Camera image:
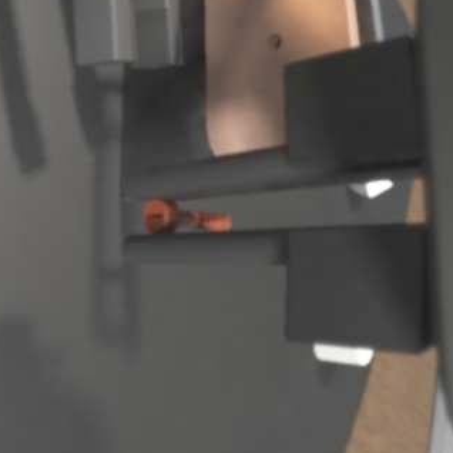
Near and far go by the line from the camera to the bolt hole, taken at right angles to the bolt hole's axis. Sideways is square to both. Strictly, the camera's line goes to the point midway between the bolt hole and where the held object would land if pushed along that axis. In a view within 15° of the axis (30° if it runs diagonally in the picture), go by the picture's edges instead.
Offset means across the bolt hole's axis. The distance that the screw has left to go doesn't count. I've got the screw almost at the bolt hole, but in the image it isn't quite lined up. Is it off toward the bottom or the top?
bottom
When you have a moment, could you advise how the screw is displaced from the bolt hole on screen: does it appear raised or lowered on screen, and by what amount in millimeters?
Lowered, 47 mm
